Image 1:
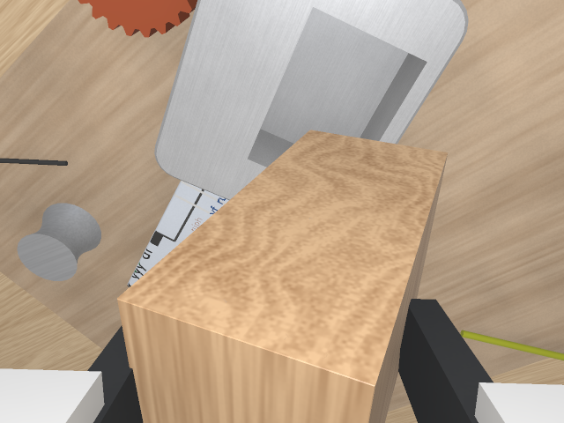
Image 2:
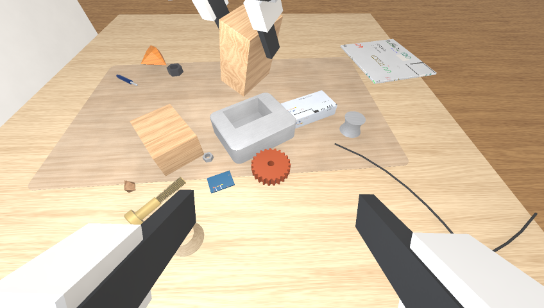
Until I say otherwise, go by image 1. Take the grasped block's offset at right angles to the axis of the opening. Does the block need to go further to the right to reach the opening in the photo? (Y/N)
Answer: N

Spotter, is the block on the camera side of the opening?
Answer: No

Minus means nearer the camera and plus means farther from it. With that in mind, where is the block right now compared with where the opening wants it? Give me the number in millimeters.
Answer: +20.5 mm

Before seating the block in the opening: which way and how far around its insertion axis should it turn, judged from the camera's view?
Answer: clockwise 22°

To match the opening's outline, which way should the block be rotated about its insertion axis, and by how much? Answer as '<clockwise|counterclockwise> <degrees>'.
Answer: clockwise 22

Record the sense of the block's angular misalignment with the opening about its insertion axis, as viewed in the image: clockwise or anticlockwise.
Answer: anticlockwise

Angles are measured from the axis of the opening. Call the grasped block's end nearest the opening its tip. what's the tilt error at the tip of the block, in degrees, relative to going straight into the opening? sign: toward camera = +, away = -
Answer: -6°

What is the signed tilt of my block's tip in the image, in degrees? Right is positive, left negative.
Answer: 16°
